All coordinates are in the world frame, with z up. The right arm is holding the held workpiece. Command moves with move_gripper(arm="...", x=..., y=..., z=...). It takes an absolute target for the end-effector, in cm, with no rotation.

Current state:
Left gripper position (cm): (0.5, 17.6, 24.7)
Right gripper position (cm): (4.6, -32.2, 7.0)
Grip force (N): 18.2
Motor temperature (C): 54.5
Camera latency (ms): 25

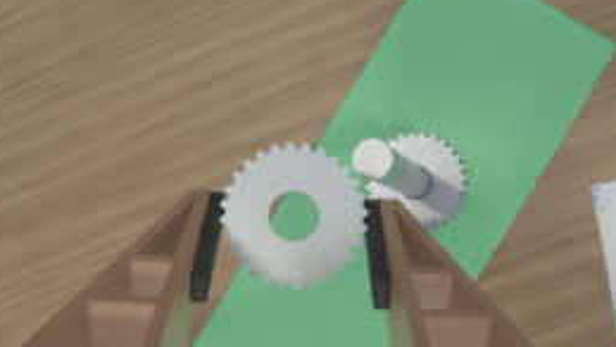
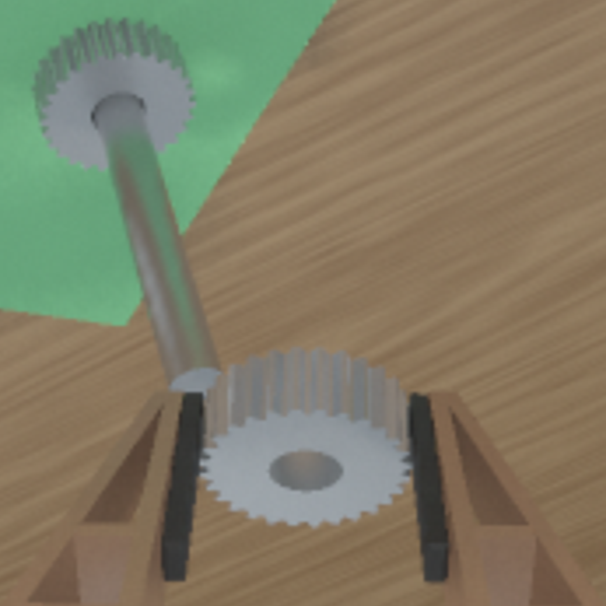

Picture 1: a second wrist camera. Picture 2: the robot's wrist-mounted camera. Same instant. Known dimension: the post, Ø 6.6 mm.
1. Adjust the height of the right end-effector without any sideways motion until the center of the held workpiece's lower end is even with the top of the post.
move_gripper(arm="right", x=4.6, y=-32.2, z=5.6)
